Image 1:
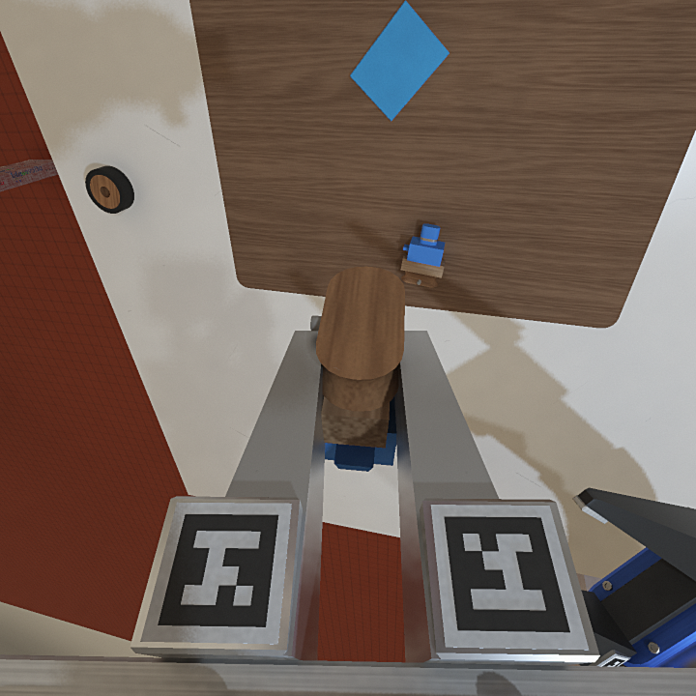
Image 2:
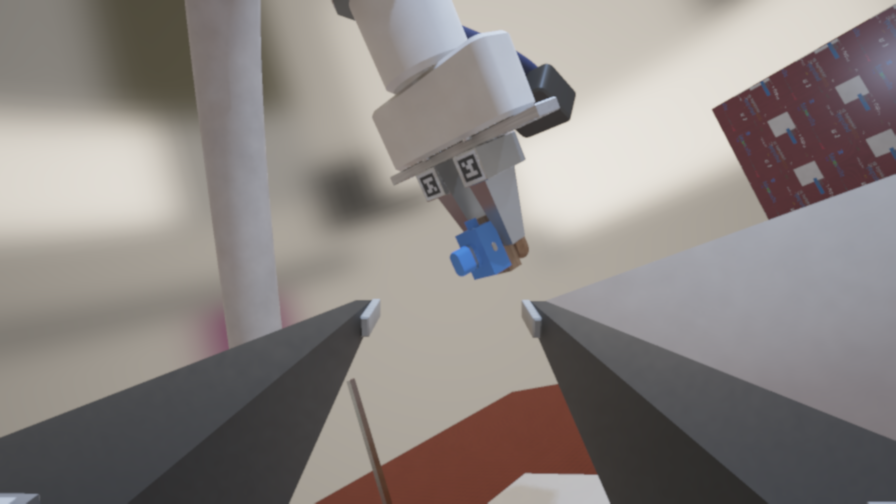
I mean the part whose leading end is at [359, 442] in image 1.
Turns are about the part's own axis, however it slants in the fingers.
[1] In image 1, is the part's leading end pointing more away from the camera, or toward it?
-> Away

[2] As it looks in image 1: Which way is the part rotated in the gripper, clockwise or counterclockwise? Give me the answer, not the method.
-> Clockwise
